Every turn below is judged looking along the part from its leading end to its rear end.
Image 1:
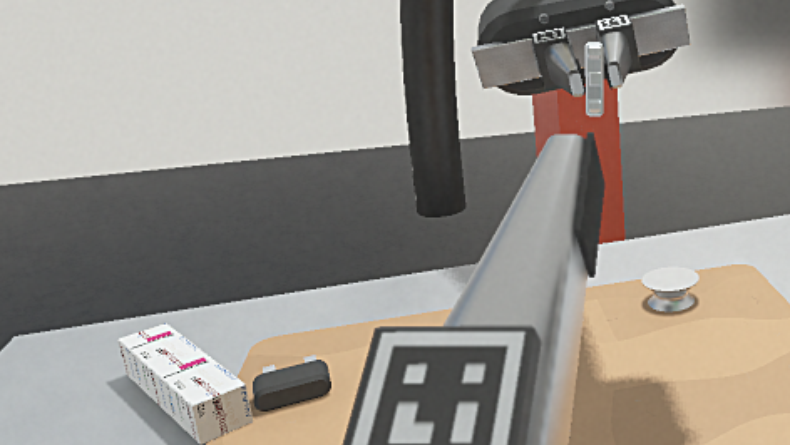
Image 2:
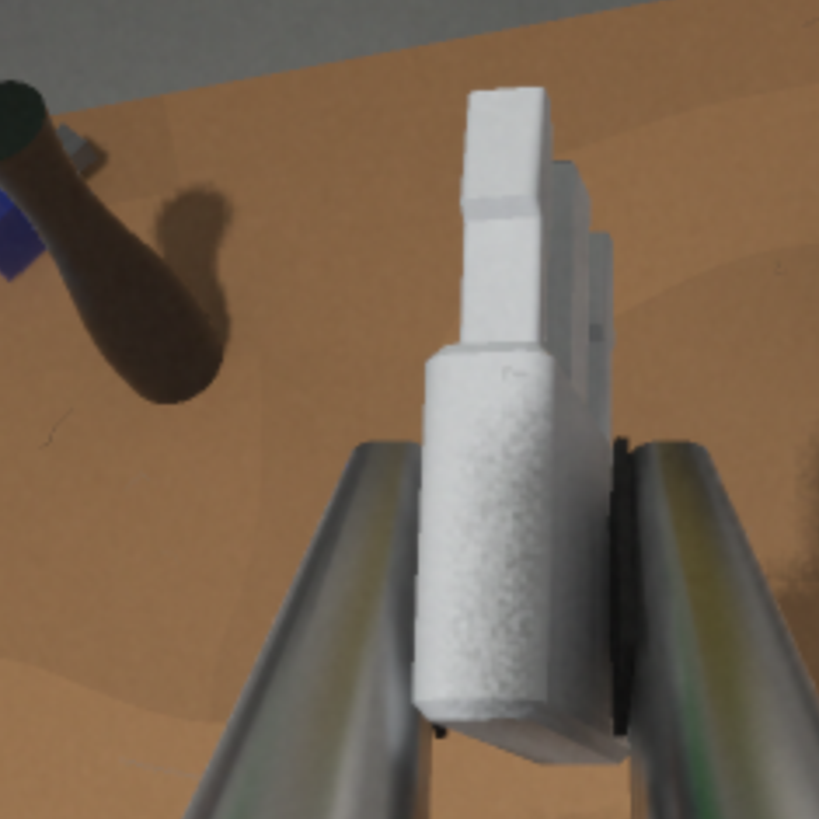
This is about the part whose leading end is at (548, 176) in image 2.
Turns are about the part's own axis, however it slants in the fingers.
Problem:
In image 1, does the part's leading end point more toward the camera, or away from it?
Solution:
toward
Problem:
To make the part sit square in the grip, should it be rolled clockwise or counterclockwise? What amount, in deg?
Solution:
counterclockwise, 13°
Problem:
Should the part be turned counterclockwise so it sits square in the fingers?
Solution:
yes
